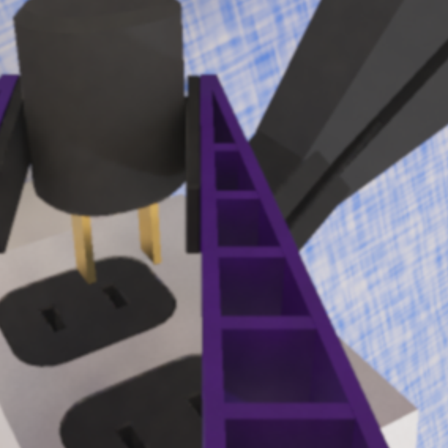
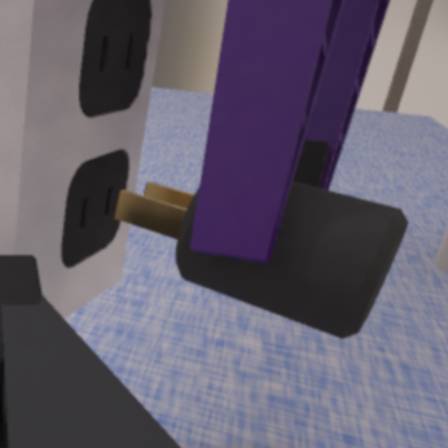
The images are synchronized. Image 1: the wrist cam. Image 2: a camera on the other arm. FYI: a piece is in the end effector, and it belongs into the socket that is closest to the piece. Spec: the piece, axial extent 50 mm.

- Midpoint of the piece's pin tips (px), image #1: (119, 266)
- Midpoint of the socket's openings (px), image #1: (84, 306)
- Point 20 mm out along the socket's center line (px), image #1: (72, 217)
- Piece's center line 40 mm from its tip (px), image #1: (102, 57)
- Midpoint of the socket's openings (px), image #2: (97, 207)
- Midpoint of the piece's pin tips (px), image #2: (131, 199)
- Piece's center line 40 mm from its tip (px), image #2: (323, 259)
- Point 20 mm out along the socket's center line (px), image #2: (177, 228)
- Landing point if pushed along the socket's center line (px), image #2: (89, 188)
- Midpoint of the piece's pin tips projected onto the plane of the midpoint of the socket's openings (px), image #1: (124, 312)
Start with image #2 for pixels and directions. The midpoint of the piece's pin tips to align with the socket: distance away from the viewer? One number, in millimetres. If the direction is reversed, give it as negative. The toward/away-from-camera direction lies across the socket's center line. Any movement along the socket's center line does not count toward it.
7.1
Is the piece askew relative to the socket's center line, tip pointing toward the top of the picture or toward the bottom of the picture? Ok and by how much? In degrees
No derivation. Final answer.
Up, 4°
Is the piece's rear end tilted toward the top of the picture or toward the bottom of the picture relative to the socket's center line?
Down
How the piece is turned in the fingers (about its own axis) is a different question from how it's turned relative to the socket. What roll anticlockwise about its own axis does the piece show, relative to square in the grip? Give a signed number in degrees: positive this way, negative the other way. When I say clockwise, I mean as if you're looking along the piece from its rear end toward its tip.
26
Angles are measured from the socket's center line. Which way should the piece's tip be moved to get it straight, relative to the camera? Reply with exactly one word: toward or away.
toward
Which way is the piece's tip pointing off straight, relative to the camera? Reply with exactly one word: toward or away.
away
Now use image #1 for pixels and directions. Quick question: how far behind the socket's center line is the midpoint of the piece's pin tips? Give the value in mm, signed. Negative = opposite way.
-3.6
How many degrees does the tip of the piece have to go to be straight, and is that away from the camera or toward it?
4°, away from the camera
